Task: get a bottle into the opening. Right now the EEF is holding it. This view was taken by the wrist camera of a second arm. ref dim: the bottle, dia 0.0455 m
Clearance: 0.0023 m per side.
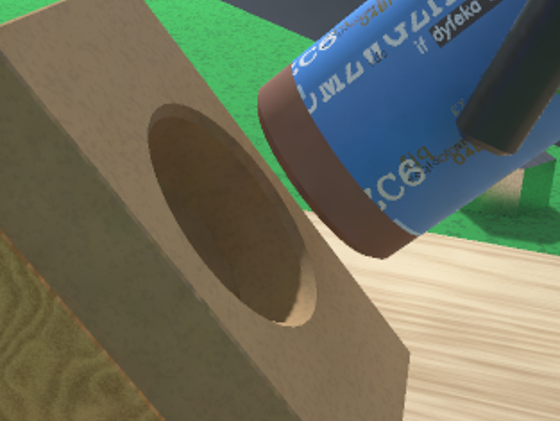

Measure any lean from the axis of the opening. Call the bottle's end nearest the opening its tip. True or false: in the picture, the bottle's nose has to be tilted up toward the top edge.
True

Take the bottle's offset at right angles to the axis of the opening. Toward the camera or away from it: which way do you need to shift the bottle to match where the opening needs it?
Toward

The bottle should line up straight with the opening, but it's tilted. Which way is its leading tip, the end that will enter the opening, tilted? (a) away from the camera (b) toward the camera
b

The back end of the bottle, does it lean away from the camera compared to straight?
Yes

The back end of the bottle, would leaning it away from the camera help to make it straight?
No

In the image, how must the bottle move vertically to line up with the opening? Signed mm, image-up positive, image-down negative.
+3 mm

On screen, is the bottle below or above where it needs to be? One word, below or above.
below
